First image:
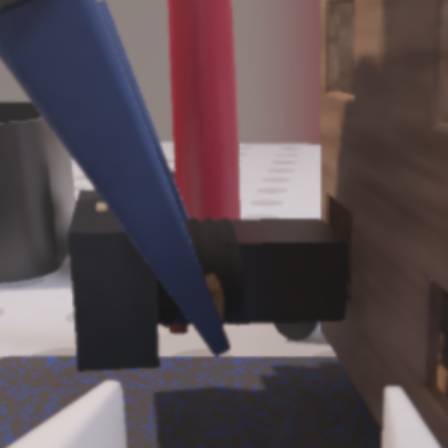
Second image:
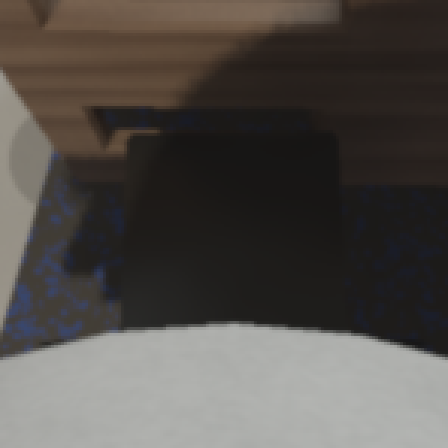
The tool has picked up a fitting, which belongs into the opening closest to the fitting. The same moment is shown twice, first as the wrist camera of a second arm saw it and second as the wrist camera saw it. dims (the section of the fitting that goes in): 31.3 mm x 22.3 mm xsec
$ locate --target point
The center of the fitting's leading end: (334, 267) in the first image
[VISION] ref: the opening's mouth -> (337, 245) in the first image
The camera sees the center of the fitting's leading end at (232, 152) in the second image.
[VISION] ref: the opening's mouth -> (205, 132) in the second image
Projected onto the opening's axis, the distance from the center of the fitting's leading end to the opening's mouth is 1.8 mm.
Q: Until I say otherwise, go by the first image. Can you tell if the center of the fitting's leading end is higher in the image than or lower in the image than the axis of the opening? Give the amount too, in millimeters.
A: 6 mm lower
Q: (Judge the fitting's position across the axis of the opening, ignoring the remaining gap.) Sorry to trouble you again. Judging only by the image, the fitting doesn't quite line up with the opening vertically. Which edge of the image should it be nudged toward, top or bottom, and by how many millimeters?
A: Top, 6 mm
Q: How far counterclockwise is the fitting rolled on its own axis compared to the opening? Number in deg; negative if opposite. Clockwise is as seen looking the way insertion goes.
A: 0
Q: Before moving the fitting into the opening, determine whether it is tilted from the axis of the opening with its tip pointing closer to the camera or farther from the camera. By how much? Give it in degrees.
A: 1° farther
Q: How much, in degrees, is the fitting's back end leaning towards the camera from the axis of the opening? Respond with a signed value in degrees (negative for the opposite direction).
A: +1
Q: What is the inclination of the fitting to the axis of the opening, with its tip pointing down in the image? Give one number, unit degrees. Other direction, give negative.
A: +2
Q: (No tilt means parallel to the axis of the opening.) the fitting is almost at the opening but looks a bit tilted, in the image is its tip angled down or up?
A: its tip is angled down.
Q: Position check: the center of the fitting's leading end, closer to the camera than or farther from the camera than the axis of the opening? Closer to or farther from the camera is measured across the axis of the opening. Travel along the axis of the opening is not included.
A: Closer
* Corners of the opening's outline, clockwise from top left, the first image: (326, 194), (351, 215), (350, 300), (325, 270)
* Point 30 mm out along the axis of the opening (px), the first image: (234, 249)
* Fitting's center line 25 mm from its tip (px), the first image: (248, 269)
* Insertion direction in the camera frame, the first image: [0.97, -0.07, 0.23]
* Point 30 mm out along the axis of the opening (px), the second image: (201, 330)
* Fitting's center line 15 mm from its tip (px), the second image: (232, 246)
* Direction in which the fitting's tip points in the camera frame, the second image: [-0.01, -0.95, 0.30]
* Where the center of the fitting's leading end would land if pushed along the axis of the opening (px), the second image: (232, 142)
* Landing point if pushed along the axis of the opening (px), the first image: (340, 267)
